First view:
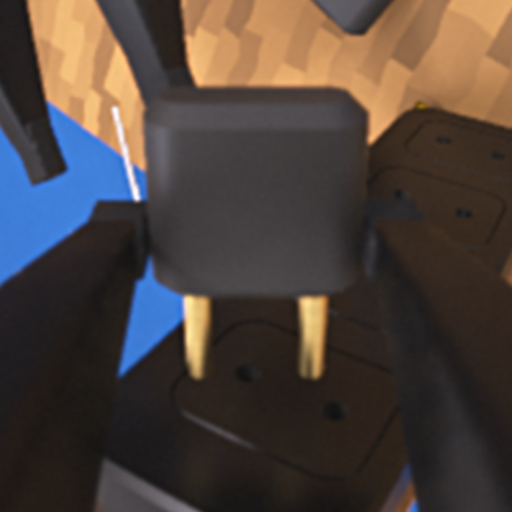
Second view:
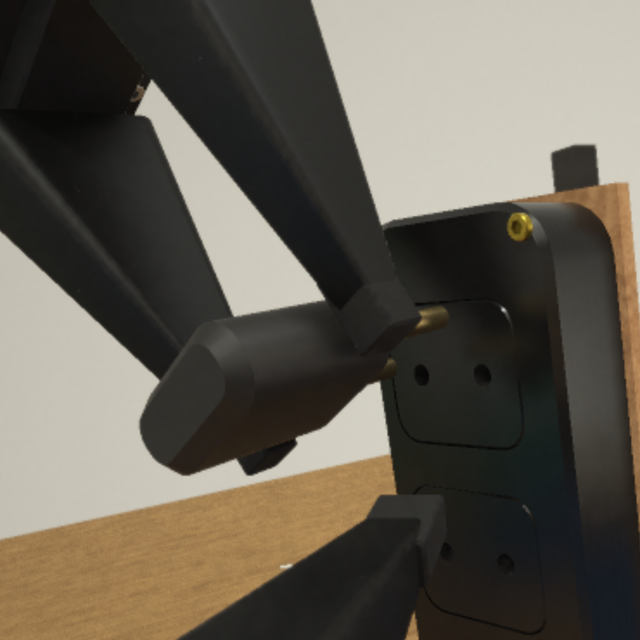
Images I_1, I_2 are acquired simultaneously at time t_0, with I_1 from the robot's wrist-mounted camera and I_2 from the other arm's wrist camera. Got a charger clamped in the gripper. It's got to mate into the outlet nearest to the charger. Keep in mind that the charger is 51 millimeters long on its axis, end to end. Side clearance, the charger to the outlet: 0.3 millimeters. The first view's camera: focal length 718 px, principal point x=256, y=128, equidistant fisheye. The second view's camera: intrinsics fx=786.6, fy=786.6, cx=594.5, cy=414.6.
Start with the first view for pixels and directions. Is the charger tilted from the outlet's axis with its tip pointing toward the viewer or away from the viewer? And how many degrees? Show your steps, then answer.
Tip at x=255, y=372
50 mm back along its center line: x=255, y=97
If it were straight, that would be at x=273, y=110
The difference has a component of 12.8 px away from the viewer
At about 2.85 px/mm, that's 12.8 / 2.85 = 4.5 mm
Its tail end leans asin(4.5 / 50) = 5° that way, so its tip points toward the viewer
Answer: toward, 5 deg

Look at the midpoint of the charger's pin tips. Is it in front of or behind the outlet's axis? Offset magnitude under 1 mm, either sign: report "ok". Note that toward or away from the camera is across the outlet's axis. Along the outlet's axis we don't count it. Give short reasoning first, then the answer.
The first view: tip at x=255, y=372, outlet at x=290, y=392
The second view: tip at x=415, y=342, outlet at x=450, y=375
Let g be the gap along the axis, d the offset away from the first view's camera, and s the offset to the right in the first view
s ≈ -6.5 mm
In the first view it looks 2.8 mm out along the axis: 0.69 g + 0.72 d + 0.02 s = 2.8
In the second view it looks 5.2 mm out along the axis: 0.74 g - 0.19 d + 0.64 s = 5.2
Solving: g = 11.0 mm, d = -6.5 mm
Answer: in front

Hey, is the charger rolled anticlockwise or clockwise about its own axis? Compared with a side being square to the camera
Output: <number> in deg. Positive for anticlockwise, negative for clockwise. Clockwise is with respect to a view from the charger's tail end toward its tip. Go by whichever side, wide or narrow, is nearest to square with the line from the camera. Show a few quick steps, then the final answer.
Across its tip, its midline runs from x=189, y=372 to x=322, y=372
Square to the camera, that would run from x=189, y=372 to x=322, y=372
So it's rolled about 0°
Answer: 0

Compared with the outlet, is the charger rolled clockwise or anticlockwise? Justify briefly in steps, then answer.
Across its tip, its midline runs from x=189, y=372 to x=322, y=372
Matched to the outlet, that would run from x=200, y=351 to x=315, y=394
So it's rolled about 31° anticlockwise
Answer: anticlockwise

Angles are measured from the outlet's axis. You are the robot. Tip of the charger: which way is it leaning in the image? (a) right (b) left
a

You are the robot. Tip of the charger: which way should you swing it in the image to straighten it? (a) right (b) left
b

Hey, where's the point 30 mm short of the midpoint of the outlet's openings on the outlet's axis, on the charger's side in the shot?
x=303, y=268

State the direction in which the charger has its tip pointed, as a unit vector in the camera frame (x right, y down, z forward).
[0.00, 0.94, 0.34]

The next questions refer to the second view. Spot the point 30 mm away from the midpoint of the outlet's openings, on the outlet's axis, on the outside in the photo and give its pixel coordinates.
x=333, y=402

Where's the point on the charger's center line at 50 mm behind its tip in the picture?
x=182, y=406

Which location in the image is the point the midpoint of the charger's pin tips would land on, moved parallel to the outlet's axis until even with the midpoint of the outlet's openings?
x=455, y=335

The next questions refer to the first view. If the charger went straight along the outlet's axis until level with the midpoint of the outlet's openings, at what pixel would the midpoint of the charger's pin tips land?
x=253, y=413

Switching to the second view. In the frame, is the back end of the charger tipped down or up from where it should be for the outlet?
down

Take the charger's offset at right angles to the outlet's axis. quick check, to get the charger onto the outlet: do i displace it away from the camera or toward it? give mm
away from the camera, 4.2 mm

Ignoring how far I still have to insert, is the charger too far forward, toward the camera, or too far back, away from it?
It's too far forward.
